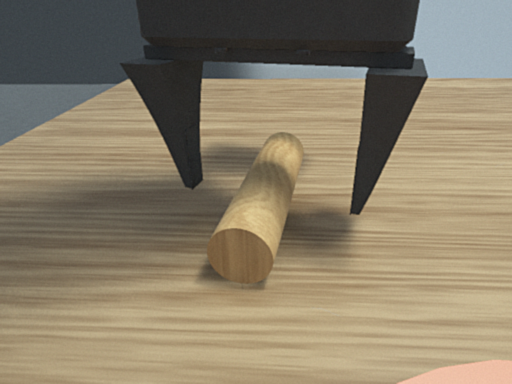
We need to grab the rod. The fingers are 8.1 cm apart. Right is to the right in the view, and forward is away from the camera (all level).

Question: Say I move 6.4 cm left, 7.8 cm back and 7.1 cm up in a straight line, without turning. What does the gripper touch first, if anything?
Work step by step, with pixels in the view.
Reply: Path of the gripper's tip: (269, 196) to (1, 91)
Height above the table: 1.0 cm to 8.1 cm
Nothing is in the way.
Answer: Nothing
